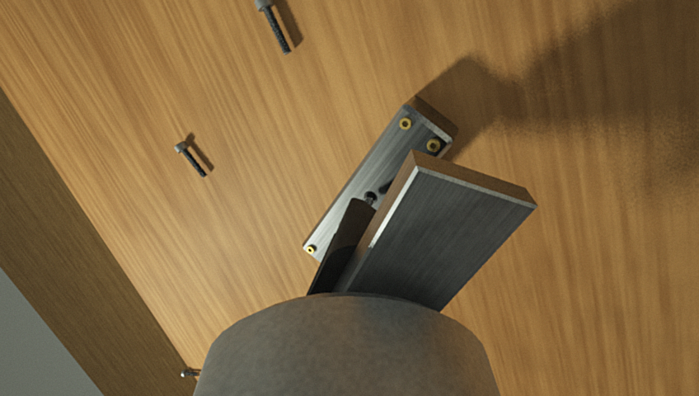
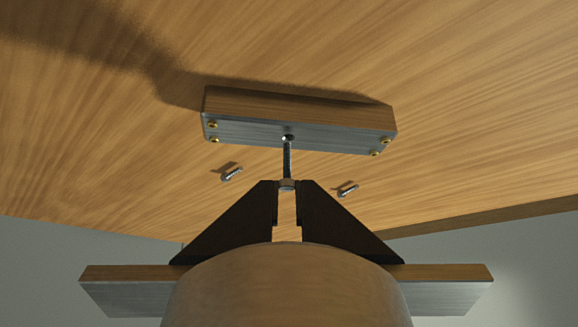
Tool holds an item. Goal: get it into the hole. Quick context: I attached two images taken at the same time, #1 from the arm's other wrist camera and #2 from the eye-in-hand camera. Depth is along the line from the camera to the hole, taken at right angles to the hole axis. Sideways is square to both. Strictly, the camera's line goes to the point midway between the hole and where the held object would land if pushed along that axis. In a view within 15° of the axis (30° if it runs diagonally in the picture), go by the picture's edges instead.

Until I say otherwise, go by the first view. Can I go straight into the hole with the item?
No. Move the item 0.8 mm away from the camera. Then guide it straight in.
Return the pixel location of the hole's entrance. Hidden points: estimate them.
x=370, y=197
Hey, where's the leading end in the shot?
x=369, y=201
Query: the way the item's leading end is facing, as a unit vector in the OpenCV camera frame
[0.40, -0.43, 0.81]
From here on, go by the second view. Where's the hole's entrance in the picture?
x=288, y=137
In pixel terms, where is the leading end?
x=287, y=143
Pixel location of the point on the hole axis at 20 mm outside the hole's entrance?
x=288, y=173
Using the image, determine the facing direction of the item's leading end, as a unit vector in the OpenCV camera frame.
[0.00, -0.90, 0.45]
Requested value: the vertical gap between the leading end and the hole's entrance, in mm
3.9
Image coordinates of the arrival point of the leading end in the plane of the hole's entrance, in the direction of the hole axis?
x=287, y=136
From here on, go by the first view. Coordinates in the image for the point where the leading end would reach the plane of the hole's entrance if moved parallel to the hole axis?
x=372, y=197
